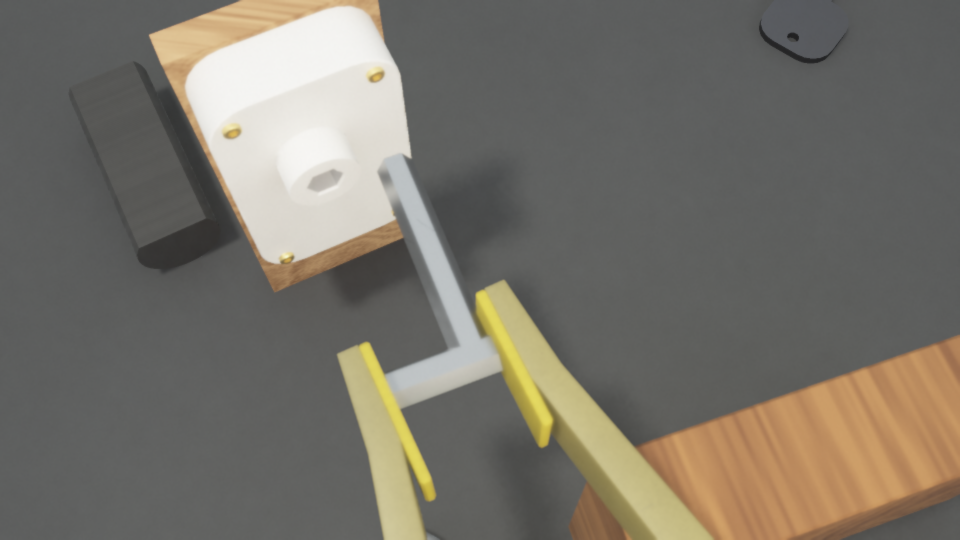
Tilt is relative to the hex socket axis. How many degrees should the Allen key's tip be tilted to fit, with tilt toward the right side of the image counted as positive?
-4°
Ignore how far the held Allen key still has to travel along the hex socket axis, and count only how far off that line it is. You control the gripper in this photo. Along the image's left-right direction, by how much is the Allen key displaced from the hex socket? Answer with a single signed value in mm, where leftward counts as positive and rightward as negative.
-15 mm
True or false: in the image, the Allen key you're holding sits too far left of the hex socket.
False
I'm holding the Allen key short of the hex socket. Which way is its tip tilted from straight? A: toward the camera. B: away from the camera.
B
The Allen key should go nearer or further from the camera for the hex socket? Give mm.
Further, 5 mm.
